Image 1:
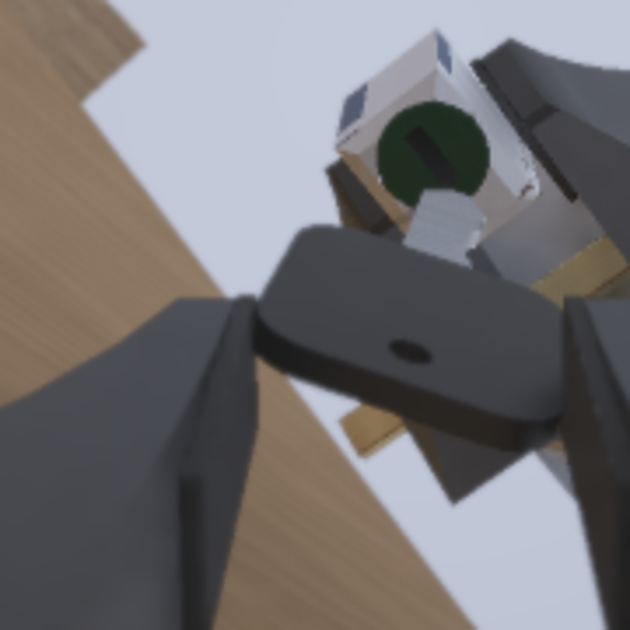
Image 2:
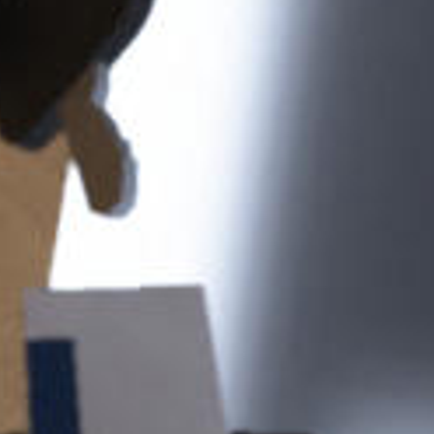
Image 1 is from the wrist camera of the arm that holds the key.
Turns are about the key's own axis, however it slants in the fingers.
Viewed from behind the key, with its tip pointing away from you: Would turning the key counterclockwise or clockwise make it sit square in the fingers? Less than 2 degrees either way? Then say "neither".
counterclockwise
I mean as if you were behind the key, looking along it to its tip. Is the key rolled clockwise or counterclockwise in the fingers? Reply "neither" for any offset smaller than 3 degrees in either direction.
clockwise
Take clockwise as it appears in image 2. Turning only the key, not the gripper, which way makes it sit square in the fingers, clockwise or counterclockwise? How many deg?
clockwise, 17 degrees
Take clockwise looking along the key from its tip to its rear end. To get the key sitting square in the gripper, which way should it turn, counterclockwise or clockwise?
clockwise
